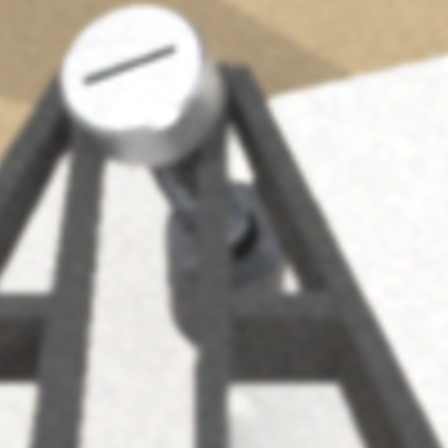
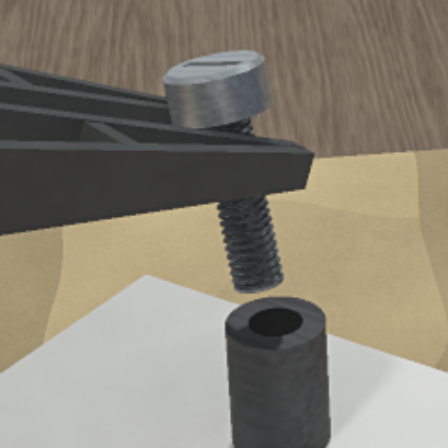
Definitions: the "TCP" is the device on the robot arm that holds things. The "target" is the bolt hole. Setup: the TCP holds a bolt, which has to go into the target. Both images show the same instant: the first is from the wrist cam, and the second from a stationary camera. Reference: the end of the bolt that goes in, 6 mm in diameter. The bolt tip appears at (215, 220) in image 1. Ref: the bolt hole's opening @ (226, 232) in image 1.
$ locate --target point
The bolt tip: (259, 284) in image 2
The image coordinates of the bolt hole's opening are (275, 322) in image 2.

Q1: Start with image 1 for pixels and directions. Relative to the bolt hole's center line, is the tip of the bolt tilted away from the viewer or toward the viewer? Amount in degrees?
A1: 0°

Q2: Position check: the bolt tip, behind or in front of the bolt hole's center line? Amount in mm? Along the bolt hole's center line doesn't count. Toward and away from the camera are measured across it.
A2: 1.3 mm in front

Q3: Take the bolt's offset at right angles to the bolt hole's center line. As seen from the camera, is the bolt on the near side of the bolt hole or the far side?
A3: near

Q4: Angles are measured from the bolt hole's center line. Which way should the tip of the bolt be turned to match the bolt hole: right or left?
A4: Left

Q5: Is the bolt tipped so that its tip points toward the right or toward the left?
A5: Its tip points toward the right.

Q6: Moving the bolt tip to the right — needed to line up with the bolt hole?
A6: yes

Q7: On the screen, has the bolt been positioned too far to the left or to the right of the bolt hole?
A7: It has been positioned too far to the left.
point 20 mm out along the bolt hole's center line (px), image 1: (226, 119)
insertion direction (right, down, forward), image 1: [0.00, 0.55, 0.83]
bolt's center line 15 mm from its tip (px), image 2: (232, 157)
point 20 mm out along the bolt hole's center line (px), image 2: (266, 162)
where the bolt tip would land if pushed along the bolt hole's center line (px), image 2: (261, 323)
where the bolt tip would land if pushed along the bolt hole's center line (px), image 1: (216, 245)

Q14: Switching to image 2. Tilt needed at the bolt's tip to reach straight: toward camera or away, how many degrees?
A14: Away, 12°

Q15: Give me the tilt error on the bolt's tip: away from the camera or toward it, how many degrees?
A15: Toward the camera, 12°
